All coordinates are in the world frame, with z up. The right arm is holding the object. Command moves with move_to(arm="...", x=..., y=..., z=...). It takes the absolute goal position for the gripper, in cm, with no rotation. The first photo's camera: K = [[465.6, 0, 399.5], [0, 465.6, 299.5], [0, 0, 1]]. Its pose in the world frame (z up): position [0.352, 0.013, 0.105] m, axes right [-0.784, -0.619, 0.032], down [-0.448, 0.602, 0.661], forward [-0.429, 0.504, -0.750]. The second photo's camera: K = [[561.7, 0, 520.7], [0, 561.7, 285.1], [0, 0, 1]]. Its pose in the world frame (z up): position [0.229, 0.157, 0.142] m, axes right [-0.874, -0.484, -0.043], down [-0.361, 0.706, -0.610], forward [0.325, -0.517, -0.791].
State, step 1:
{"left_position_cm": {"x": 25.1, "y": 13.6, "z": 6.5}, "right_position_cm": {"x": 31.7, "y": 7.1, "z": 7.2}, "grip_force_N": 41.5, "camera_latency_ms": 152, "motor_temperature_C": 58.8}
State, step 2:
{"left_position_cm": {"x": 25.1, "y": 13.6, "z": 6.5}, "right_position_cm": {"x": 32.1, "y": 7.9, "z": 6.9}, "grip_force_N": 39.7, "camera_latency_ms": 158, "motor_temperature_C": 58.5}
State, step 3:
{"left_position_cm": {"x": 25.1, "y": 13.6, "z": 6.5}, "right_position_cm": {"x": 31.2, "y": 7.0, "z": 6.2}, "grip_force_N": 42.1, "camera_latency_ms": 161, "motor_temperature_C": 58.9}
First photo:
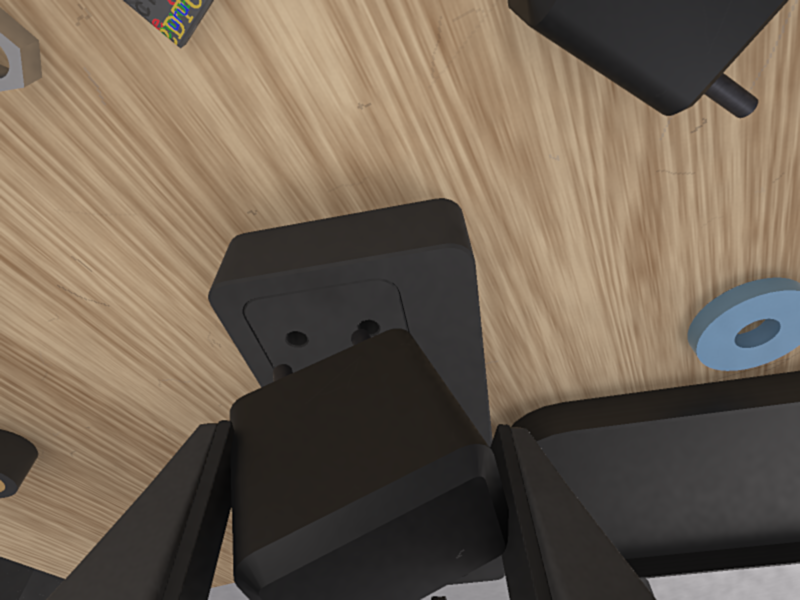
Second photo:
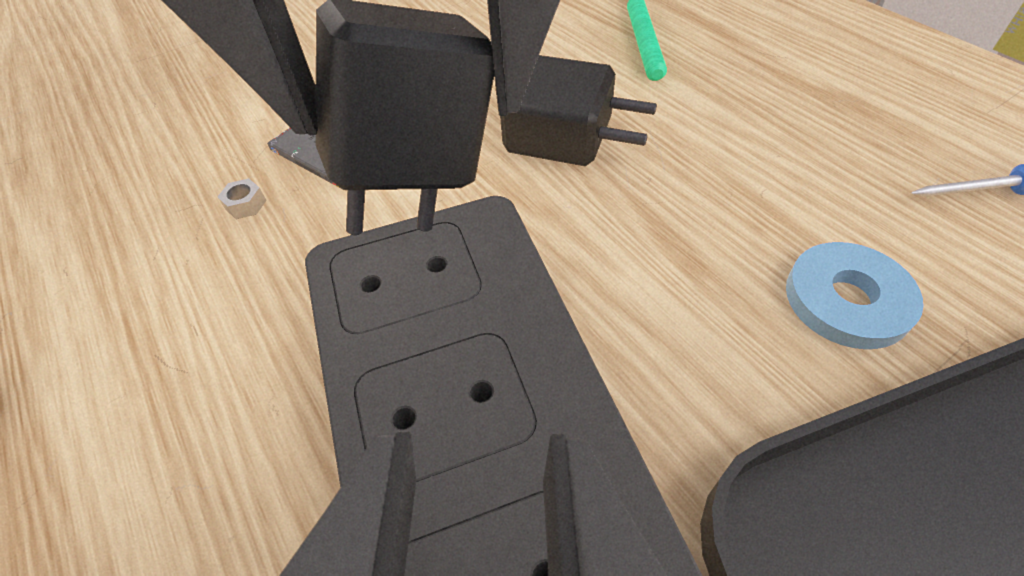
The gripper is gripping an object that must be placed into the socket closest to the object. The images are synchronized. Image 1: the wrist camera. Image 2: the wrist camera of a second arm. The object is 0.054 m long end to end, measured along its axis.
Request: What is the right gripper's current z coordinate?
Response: 6.2
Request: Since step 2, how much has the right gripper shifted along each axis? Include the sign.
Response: {"x": -0.9, "y": -0.9, "z": -0.7}
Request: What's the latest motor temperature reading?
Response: 58.9 C
